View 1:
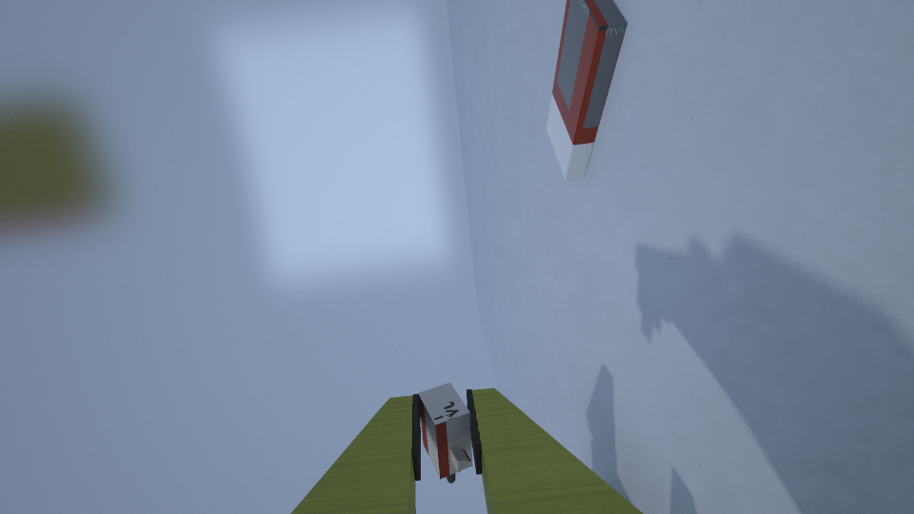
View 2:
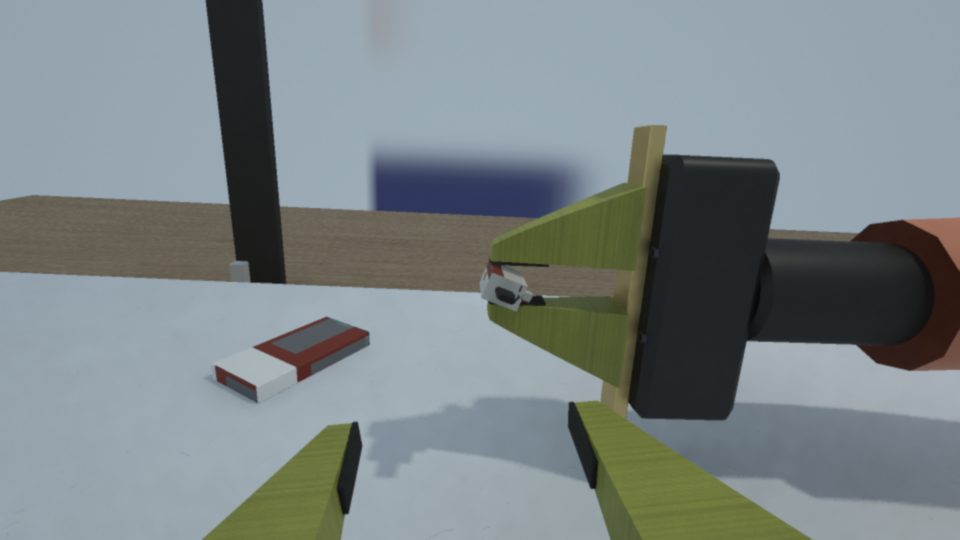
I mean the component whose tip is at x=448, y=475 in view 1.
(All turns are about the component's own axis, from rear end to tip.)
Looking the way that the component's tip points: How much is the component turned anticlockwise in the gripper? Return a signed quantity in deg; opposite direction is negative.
+19
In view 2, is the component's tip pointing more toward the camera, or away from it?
toward
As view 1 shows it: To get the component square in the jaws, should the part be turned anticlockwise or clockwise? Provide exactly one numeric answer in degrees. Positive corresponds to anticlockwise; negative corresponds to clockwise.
-19
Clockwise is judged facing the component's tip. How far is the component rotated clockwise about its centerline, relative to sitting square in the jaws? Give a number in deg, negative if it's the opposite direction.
+19
